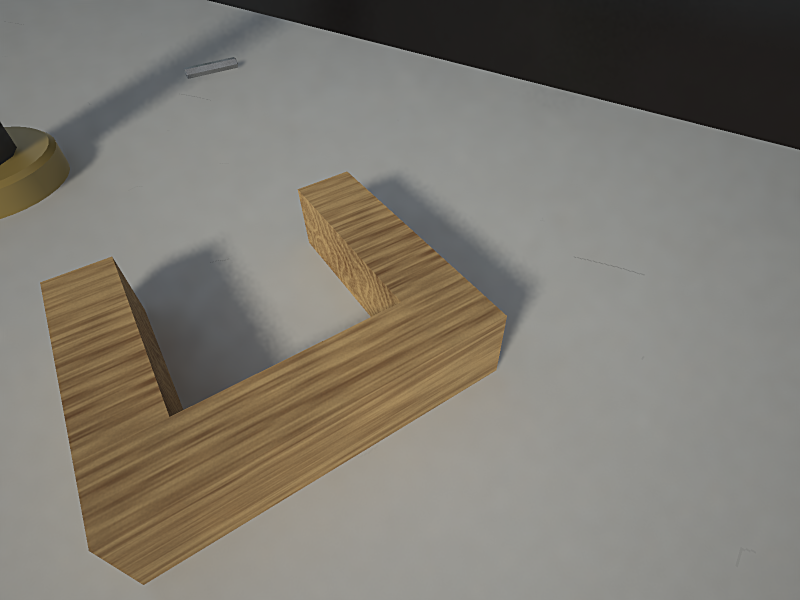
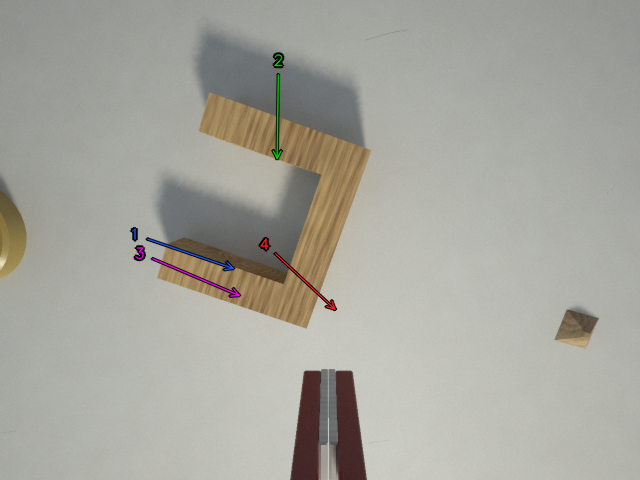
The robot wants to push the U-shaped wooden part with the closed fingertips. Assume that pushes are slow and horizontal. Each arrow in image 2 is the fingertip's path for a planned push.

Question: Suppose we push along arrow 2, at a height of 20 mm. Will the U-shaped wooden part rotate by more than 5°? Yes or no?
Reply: No
